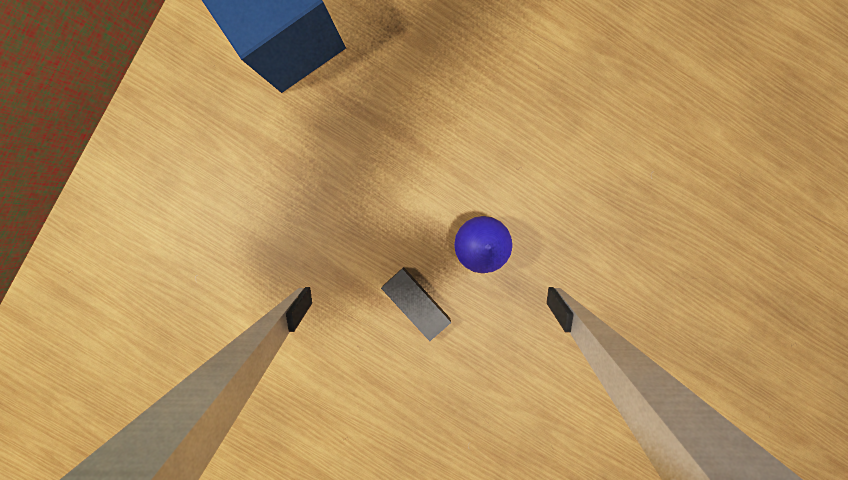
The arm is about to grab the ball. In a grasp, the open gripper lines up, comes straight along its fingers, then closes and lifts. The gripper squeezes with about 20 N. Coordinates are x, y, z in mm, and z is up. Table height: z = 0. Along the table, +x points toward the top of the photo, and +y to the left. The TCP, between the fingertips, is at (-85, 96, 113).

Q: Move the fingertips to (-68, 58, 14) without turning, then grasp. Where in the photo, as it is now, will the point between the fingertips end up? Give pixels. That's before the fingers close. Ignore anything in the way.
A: (482, 239)

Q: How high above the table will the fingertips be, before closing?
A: 14 mm

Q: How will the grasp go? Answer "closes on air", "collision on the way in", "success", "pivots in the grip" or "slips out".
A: success
